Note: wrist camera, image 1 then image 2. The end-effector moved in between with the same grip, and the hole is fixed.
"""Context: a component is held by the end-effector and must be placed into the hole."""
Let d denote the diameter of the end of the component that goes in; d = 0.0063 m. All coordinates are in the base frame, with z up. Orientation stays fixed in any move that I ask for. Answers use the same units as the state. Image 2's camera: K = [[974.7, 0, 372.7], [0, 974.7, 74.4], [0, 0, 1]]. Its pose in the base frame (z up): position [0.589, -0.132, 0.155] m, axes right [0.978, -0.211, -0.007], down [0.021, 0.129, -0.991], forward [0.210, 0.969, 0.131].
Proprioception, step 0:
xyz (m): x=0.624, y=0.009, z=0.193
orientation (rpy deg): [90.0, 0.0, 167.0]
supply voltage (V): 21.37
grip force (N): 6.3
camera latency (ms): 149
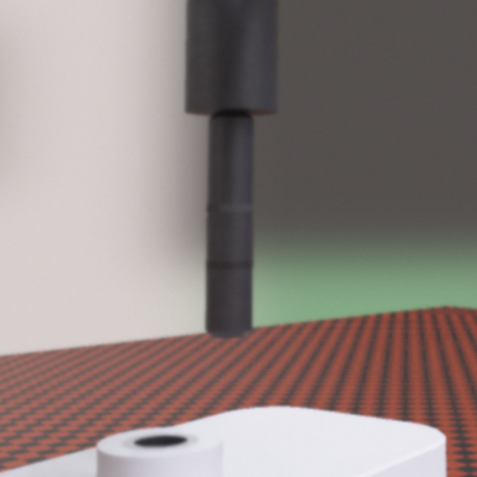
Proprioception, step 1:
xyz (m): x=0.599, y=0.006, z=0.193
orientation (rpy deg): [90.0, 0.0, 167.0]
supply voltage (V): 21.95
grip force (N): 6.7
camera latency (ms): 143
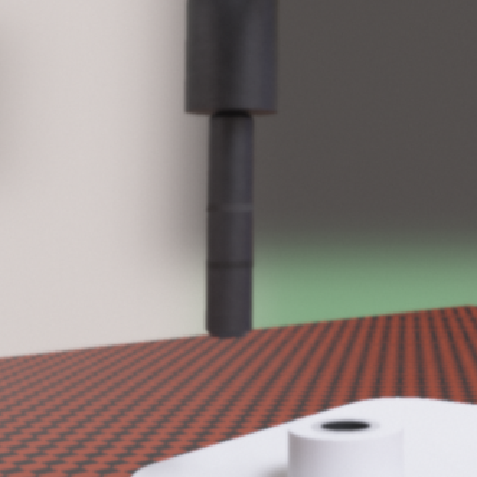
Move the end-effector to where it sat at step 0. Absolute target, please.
x=0.624, y=0.009, z=0.193
